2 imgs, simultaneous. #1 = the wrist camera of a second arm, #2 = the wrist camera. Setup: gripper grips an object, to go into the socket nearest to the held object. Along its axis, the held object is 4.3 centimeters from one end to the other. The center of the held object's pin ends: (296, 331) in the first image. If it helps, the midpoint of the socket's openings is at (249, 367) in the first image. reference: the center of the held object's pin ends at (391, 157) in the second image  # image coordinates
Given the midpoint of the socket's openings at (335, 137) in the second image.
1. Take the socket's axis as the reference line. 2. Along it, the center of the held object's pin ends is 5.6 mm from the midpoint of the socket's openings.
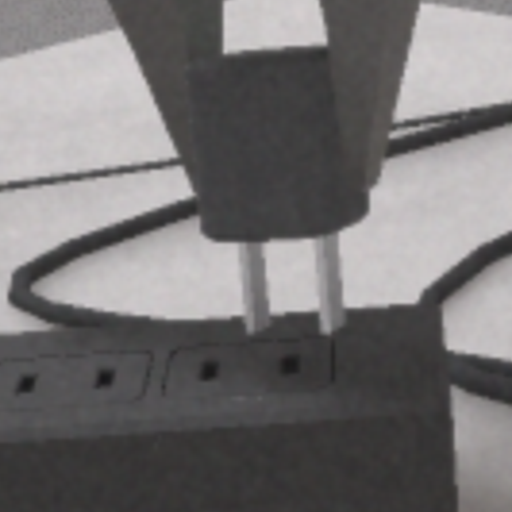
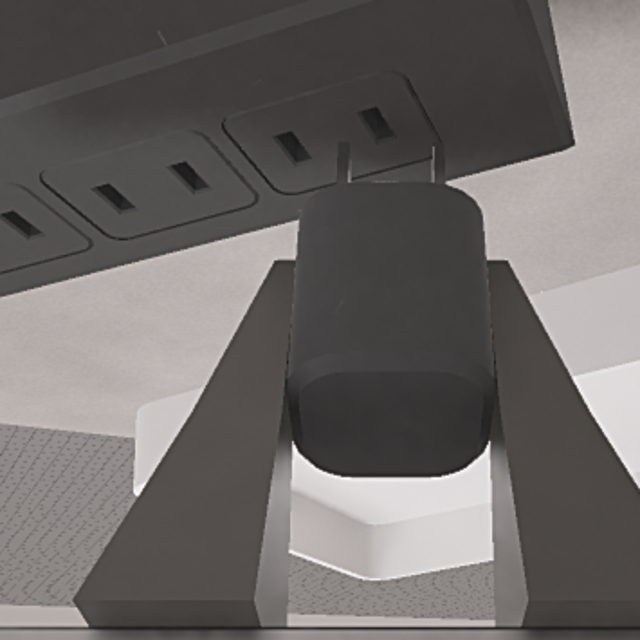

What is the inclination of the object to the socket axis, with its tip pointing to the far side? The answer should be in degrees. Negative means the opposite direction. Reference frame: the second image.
10

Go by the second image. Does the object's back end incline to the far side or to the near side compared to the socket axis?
near side

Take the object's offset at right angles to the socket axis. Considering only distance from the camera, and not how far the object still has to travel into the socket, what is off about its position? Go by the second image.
It is too close to the camera

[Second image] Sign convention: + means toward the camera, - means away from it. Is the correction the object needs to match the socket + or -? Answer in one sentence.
The correction is -.

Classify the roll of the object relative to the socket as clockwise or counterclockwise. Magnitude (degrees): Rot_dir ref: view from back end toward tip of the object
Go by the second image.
20 degrees clockwise

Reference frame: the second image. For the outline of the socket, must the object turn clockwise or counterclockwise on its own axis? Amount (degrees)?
20 degrees counterclockwise

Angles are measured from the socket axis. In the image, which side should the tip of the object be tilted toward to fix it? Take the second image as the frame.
Left

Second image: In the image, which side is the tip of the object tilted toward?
Right
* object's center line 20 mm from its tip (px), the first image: (284, 203)
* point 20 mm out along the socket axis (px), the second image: (342, 260)
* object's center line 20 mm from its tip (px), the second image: (391, 270)
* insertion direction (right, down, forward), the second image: [-0.07, -0.88, 0.46]
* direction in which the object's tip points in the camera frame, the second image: [0.00, -0.79, 0.62]
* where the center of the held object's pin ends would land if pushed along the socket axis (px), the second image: (388, 124)
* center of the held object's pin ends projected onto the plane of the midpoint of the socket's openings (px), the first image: (299, 364)

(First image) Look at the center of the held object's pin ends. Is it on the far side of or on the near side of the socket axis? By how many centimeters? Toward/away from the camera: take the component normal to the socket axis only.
0.09 cm to the near side
